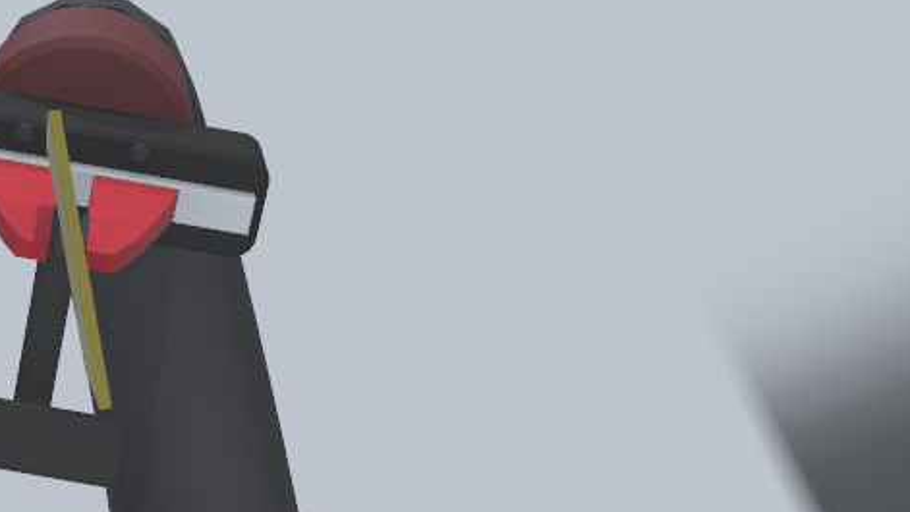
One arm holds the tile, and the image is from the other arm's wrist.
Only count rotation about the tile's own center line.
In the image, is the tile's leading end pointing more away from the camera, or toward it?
Toward
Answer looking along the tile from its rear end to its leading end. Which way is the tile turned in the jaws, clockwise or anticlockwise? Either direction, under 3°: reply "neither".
Clockwise
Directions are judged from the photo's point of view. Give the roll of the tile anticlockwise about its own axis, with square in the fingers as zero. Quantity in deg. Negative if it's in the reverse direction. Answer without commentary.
20
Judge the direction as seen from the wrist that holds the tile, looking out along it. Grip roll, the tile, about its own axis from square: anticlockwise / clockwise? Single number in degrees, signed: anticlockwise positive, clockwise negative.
-20
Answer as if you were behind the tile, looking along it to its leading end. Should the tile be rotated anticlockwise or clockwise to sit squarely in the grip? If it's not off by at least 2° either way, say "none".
Anticlockwise
